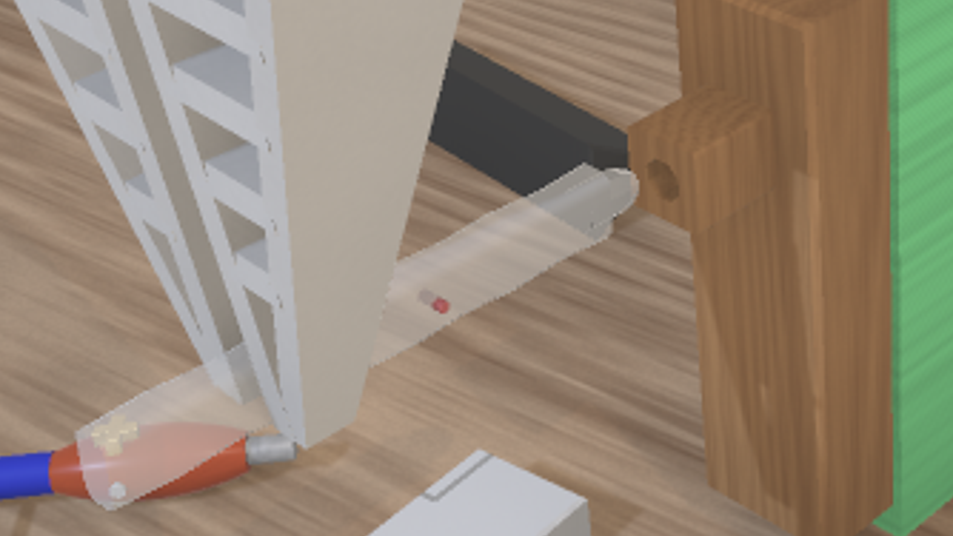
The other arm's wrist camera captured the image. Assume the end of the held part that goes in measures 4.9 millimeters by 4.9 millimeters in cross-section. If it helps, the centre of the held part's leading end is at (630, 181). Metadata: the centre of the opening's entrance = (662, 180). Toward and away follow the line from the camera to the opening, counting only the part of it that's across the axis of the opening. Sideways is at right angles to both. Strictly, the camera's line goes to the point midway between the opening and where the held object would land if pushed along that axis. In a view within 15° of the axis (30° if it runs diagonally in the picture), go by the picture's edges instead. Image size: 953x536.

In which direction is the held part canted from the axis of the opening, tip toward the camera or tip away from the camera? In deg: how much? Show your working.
If it were straight, the held part would be seen about 56° from end-on
It's seen about 54° from end-on
Its back end leans 56 - 54 = 2° toward the camera, so its tip points away from the camera
Final answer: Away, 2 degrees
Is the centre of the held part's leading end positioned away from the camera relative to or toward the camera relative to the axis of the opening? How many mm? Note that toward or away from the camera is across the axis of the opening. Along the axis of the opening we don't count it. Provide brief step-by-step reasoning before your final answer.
Tip at (630, 181), opening at (662, 180)
Gap along the axis ≈ 9.2 mm
Pushed straight in, it lands at (689, 149)
Its miss has a component of 38.3 px toward the camera
Scale that way ≈ 5.02 px/mm
Offset = 38.3 / 5.02 = 7.6 mm
Final answer: Toward, 7.6 mm
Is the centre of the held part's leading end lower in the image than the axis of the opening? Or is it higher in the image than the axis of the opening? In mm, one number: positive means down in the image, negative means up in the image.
-1.7
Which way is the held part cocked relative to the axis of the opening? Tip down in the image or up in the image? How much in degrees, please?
Down, 1 degree
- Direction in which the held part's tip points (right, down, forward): [0.63, -0.34, 0.70]
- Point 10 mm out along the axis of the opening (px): (600, 216)
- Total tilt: 2 degrees
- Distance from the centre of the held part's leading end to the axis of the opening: 7.8 mm
